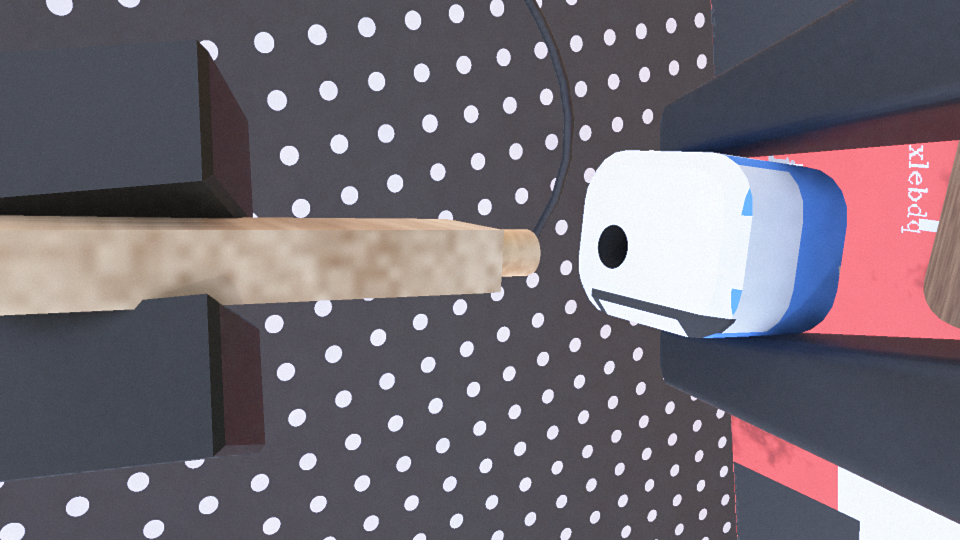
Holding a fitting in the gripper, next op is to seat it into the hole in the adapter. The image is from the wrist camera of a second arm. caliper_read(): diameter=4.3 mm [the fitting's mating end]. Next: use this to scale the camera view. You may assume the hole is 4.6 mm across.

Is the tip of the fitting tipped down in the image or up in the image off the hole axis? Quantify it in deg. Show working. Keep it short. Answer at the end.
Tip at (528, 252)
30 mm back along its center line: (190, 258)
If it were straight, that would be at (196, 239)
The difference has a component of 19.3 px down in the image
At about 13.58 px/mm, that's 19.3 / 13.58 = 1.4 mm
Its back end leans asin(1.4 / 30) = 3° that way, so its tip points up in the image
Answer: up, 3 degrees

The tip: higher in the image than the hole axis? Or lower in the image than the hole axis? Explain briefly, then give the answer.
Tip at (528, 252), hole at (612, 246)
Gap along the axis ≈ 11.9 mm
Pushed straight in, it lands at (622, 256)
Its miss has a component of 9.1 px down in the image
Scale that way ≈ 9.73 px/mm
Offset = 9.1 / 9.73 = 0.9 mm
Answer: lower

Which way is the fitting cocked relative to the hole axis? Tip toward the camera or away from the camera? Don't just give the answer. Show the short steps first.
Tip at (528, 252)
30 mm back along its center line: (190, 258)
If it were straight, that would be at (196, 239)
The difference has a component of 5.9 px away from the camera
At about 3.24 px/mm, that's 5.9 / 3.24 = 1.8 mm
Its back end leans asin(1.8 / 30) = 3° that way, so its tip points toward the camera
Answer: toward

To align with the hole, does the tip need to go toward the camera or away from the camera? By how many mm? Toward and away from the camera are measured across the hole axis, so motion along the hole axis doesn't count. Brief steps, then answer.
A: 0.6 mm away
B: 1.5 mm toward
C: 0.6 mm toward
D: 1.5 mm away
Tip at (528, 252), hole at (612, 246)
Gap along the axis ≈ 11.9 mm
Pushed straight in, it lands at (622, 256)
Its miss has a component of 9.9 px toward the camera
Scale that way ≈ 6.75 px/mm
Offset = 9.9 / 6.75 = 1.5 mm
Answer: D
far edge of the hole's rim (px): (597, 246)
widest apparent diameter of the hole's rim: 44 px
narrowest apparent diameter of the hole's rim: 30 px
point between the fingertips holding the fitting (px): (238, 258)
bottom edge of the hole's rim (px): (611, 268)
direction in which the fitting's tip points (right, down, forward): [0.87, -0.03, 0.49]
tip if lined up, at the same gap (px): (519, 242)
